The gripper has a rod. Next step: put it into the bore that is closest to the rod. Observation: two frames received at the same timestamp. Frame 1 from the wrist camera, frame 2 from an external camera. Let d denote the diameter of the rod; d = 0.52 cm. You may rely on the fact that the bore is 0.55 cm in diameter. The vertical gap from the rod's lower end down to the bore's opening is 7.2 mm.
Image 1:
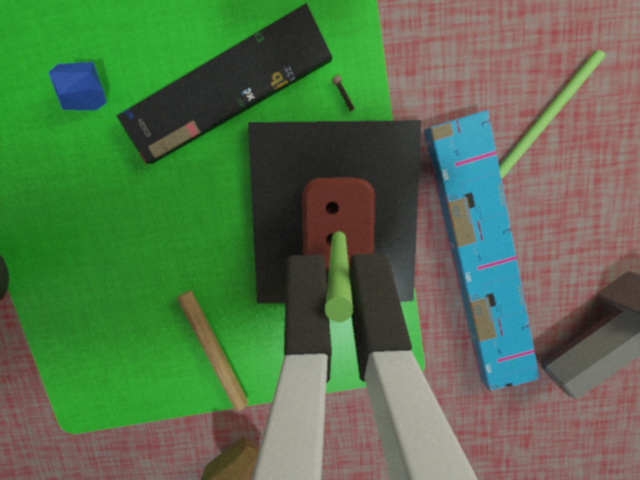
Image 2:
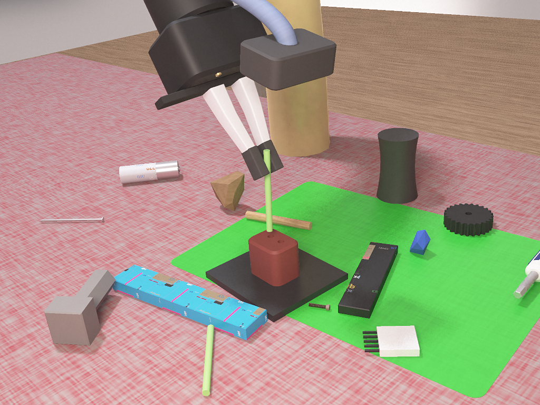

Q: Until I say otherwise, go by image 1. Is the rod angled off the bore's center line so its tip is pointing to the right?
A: Yes
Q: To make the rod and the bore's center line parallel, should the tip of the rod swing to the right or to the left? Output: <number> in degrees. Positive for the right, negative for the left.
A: -3
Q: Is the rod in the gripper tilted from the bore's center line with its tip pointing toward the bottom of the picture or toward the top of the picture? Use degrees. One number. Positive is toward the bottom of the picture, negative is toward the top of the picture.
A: 0
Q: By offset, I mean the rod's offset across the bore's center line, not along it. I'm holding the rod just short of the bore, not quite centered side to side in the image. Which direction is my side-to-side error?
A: Rightward.
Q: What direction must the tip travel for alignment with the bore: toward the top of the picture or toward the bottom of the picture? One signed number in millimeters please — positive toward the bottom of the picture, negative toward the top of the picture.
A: 2.0
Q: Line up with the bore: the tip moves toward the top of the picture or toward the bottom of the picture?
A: Down
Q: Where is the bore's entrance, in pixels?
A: [332, 239]
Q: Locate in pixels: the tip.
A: [338, 238]
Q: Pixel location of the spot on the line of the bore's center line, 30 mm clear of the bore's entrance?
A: [336, 257]
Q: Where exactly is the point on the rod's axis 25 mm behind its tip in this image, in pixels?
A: [338, 253]
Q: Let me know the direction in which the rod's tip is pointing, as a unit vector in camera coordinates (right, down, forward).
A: [0.05, -0.20, 0.98]
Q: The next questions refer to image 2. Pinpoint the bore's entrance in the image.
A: [270, 236]
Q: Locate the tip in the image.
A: [269, 230]
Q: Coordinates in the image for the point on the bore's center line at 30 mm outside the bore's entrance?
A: [268, 204]
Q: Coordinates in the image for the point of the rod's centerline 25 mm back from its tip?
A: [268, 203]
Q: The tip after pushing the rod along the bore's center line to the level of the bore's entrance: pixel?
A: [270, 238]
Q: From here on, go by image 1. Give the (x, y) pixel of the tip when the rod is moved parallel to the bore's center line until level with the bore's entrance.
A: [337, 234]
